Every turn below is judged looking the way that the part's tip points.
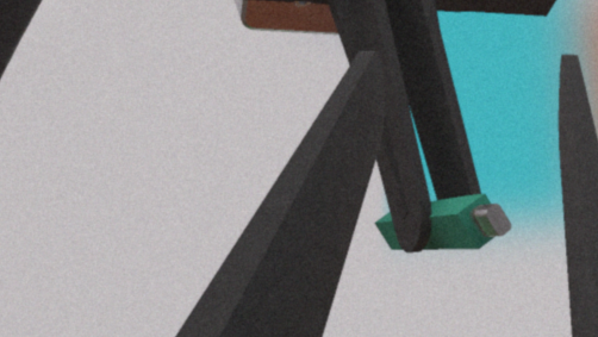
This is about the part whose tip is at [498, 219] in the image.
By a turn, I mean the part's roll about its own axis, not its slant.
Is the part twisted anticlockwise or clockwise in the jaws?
clockwise
